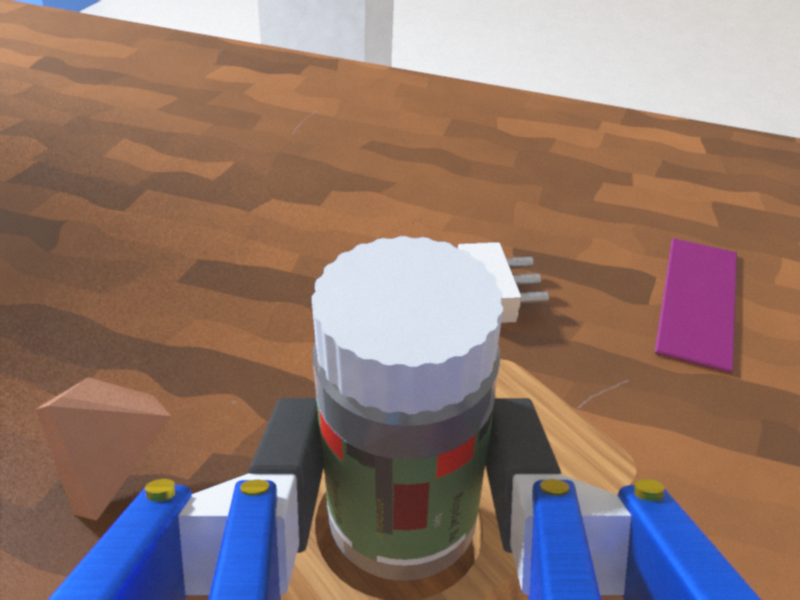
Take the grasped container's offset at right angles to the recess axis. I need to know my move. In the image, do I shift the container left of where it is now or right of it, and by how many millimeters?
Left of it, 0.8 mm
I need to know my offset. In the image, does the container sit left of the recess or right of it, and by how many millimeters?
Right of it, 0.8 mm
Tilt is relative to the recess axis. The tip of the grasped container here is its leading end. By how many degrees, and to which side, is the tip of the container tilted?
2° to the right
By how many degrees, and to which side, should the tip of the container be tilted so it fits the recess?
2° to the left
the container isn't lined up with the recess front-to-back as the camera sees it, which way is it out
forward, toward the camera
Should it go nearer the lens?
No
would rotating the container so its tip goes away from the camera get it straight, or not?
no
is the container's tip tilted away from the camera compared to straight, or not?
yes
